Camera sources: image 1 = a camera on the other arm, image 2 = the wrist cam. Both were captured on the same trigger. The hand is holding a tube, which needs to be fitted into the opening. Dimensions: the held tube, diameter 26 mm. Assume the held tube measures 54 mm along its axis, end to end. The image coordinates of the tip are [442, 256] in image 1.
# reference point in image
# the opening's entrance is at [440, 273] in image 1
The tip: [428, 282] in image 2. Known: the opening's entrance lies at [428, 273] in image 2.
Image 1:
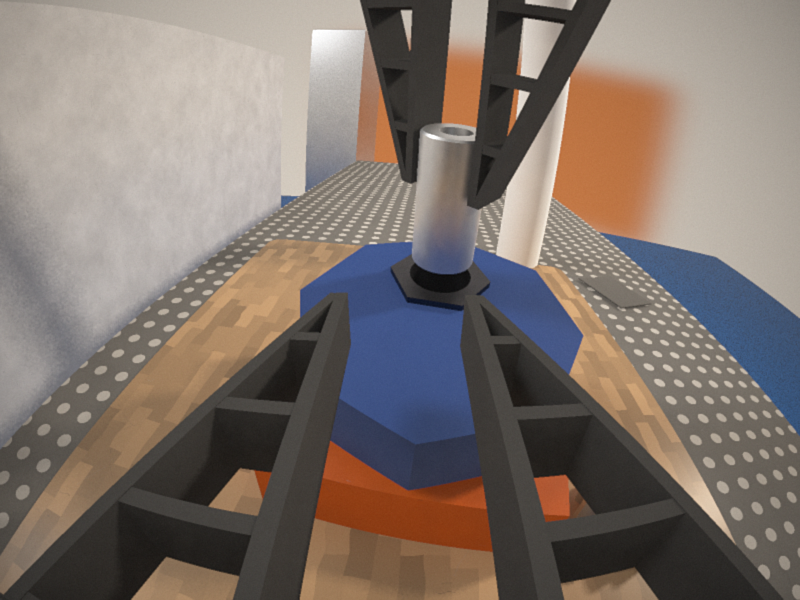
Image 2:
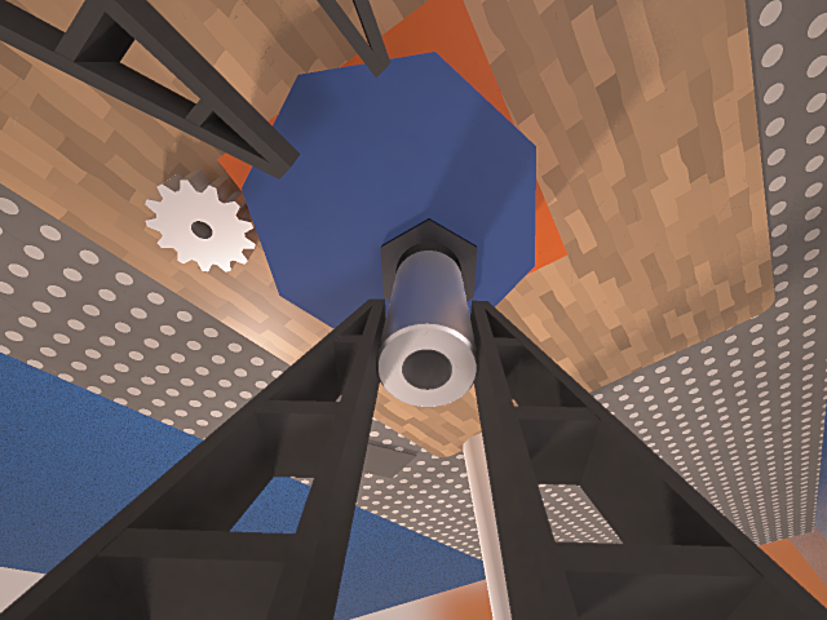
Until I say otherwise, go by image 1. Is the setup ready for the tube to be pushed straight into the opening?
Yes. It's lined up and straight, so push it straight in.
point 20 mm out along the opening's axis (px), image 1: [445, 234]
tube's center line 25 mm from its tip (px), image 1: [448, 203]
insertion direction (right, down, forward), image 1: [-0.04, 0.78, 0.63]
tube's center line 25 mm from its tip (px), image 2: [428, 313]
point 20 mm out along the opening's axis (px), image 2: [428, 294]
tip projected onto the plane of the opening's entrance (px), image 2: [428, 273]
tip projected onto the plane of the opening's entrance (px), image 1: [440, 273]
